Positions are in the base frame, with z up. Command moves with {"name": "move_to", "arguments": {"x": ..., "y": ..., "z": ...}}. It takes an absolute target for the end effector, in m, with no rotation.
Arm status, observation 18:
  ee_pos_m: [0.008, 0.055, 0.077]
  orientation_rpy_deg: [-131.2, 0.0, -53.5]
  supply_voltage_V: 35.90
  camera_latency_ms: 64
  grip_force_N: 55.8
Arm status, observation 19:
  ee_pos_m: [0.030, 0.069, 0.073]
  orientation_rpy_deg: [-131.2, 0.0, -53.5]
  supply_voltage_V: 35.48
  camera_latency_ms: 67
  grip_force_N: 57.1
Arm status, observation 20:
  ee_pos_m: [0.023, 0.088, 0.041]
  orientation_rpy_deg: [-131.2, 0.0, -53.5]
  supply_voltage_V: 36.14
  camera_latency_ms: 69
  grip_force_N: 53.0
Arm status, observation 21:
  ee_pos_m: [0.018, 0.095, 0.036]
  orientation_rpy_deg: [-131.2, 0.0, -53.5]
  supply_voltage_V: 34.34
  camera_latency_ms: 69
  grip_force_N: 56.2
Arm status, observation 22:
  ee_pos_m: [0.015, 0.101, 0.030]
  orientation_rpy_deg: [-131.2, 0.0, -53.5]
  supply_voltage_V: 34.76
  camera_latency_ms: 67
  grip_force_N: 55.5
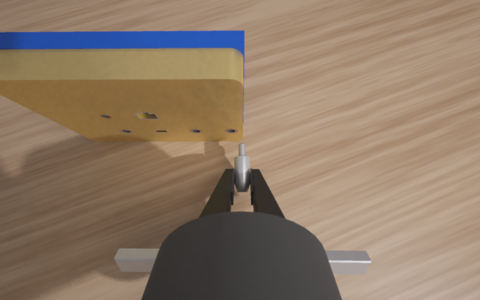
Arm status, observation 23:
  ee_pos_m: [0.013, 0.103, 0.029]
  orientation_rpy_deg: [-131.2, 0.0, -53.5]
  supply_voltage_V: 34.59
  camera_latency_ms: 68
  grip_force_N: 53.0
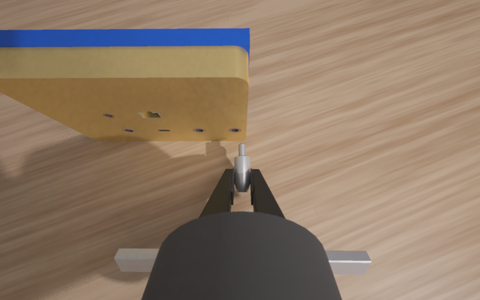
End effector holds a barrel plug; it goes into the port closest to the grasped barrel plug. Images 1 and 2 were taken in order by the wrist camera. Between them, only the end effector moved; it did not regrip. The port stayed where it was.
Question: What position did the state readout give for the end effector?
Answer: [0.013, 0.103, 0.029]
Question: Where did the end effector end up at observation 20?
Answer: [0.023, 0.088, 0.041]
